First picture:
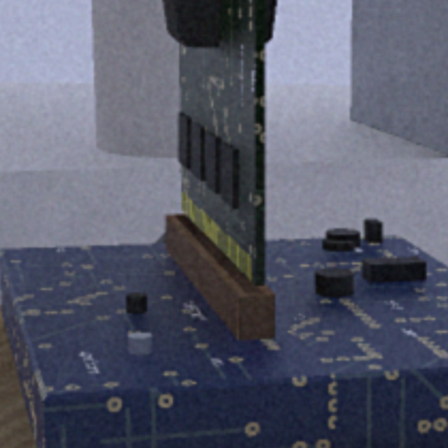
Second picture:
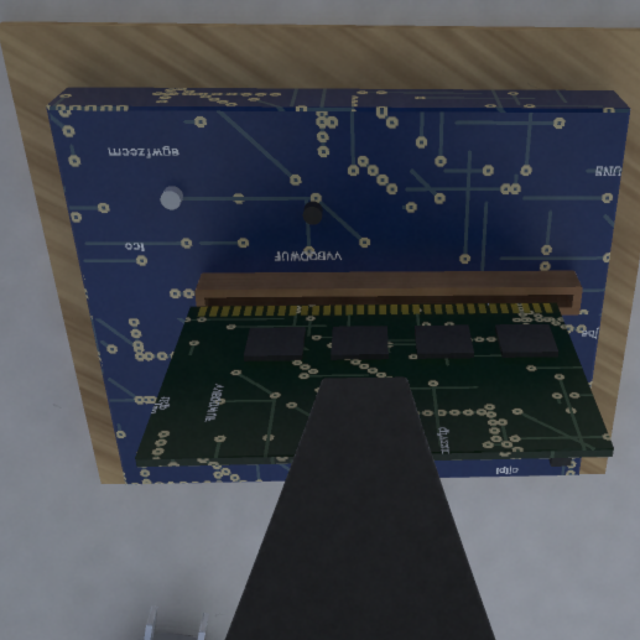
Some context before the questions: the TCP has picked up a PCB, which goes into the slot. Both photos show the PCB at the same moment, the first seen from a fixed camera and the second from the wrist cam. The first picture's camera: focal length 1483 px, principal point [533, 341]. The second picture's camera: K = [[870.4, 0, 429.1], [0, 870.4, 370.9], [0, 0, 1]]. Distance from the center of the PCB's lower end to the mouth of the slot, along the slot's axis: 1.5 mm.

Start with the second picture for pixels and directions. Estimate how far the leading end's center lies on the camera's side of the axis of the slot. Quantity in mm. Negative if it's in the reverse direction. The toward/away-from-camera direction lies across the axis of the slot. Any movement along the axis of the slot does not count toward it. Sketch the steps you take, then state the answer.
The second picture: leading end at [375, 307], slot at [391, 302]
The first picture: leading end at [218, 244], slot at [213, 249]
Let g be the gap along the axis, d the offset away from the second picture's camera, and s the offset to the right in the second picture
s ≈ -2.8 mm
In the second picture it looks 0.8 mm out along the axis: 0.46 g + 0.89 d + 0.02 s = 0.8
In the first picture it looks 1.0 mm out along the axis: 0.98 g + 0.04 d + 0.2 s = 1.0
Solving: g = 1.6 mm, d = 0.1 mm
Answer: -0.1
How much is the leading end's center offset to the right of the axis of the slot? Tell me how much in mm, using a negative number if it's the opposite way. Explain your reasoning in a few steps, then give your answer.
Leading end at [375, 307], slot at [391, 302]
Gap along the axis ≈ 1.5 mm
Pushed straight in, it lands at [375, 304]
Its miss has a component of 15.4 px to the left
Scale that way ≈ 5.44 px/mm
Offset = 15.4 / 5.44 = 2.8 mm
Answer: -2.8
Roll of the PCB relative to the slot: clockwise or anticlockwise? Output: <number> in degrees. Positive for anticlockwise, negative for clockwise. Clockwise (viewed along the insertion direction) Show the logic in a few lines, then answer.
Across its leading end, its midline runs from [198, 309] to [549, 306]
Matched to the slot, that would run from [198, 309] to [549, 306]
So it's rolled about 0°
Answer: 0
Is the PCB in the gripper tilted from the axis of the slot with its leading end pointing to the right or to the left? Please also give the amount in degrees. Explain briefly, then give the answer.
Leading end at [375, 307]
20 mm back along its center line: [377, 365]
If it were straight, that would be at [376, 365]
The difference has a component of 0.3 px to the right
At about 6.15 px/mm, that's 0.3 / 6.15 = 0.0 mm
Its tail end leans asin(0.0 / 20) = 0° that way
Answer: 0°
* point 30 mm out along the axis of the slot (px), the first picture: [211, 76]
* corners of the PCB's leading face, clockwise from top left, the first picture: [182, 212], [190, 211], [263, 284], [252, 284]
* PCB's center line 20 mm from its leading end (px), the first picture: [217, 128]
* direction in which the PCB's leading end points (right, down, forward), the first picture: [-0.05, 0.97, 0.25]
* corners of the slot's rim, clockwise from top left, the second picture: [205, 297], [572, 294], [570, 307], [207, 310]
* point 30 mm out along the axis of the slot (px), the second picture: [395, 391]
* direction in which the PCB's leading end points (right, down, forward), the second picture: [-0.06, -0.53, 0.84]
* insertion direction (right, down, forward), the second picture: [-0.06, -0.53, 0.85]
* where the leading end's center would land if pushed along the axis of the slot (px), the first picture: [218, 252]
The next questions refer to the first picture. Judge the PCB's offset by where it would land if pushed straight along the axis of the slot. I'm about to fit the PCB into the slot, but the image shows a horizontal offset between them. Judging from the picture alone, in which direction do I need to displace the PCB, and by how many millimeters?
Left, 0.8 mm.
